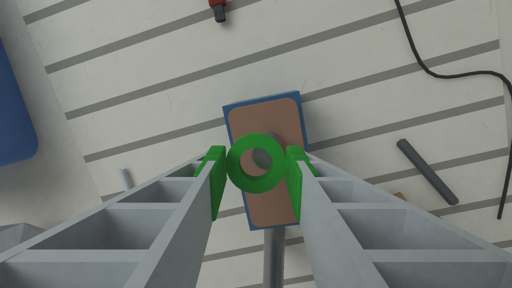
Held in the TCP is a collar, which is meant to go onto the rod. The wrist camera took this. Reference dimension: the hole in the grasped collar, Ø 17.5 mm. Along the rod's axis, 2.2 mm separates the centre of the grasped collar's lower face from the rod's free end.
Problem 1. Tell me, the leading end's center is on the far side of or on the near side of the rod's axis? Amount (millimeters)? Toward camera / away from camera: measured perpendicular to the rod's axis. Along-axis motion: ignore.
3 mm to the far side

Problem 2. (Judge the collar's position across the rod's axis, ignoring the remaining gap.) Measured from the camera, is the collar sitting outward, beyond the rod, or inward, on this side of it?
Outward

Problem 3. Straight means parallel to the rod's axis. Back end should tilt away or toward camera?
away

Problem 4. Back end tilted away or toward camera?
toward

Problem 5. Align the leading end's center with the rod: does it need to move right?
Yes
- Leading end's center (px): [256, 160]
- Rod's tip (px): [266, 157]
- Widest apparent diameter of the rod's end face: 26 px
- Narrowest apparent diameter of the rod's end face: 24 px
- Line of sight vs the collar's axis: 11°
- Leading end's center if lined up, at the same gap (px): [266, 158]
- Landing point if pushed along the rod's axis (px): [256, 159]
